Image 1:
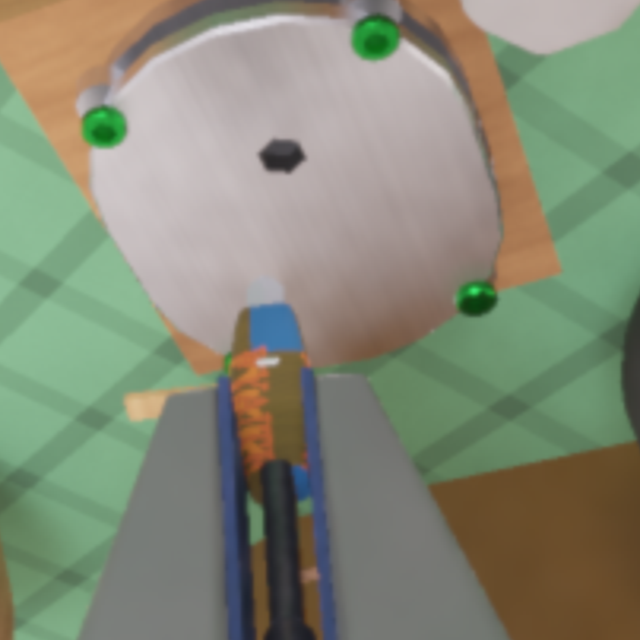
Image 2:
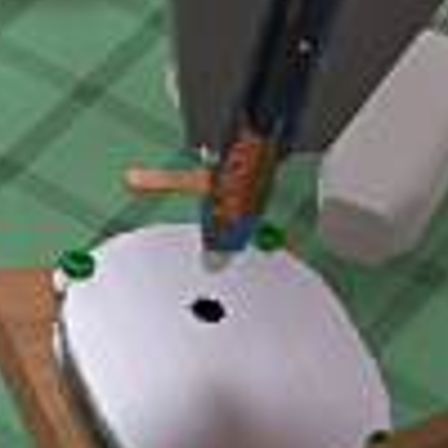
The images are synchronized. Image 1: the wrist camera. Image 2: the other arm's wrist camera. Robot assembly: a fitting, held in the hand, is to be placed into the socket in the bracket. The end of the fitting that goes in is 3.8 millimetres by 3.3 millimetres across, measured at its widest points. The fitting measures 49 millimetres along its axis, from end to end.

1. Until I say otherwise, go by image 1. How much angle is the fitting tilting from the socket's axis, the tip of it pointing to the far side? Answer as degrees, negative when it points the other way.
0
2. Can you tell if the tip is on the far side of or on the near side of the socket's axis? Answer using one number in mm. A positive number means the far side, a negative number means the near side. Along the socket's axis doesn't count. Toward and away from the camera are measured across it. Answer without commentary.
5
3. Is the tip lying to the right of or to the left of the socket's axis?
Left
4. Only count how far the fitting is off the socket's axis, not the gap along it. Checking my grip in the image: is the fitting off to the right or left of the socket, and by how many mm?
Left, 2 mm
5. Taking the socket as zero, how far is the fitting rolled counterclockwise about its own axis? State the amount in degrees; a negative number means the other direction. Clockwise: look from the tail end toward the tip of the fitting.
-14
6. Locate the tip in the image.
(264, 283)
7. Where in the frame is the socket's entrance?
(282, 156)
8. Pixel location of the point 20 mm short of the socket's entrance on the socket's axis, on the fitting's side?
(295, 317)
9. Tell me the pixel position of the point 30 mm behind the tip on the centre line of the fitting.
(284, 559)
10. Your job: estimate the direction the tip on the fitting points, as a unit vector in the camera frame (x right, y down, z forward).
[-0.04, -0.80, 0.60]
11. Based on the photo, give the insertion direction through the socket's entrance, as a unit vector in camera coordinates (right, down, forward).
[-0.04, -0.80, 0.60]
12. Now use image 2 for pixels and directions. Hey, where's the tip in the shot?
(212, 268)
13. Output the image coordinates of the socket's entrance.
(208, 310)
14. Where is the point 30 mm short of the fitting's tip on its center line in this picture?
(274, 60)
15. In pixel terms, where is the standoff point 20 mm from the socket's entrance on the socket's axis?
(246, 184)
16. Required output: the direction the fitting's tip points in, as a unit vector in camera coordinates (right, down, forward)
[-0.14, 0.57, 0.81]
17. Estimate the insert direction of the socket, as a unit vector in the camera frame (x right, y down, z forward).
[-0.14, 0.57, 0.81]
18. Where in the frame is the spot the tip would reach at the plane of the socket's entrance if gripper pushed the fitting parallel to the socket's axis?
(191, 337)
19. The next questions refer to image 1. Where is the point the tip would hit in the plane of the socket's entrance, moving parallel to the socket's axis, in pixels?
(258, 195)
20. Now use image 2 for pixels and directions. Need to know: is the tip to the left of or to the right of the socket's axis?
Left
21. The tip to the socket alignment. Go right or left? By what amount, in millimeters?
Right, 1 mm
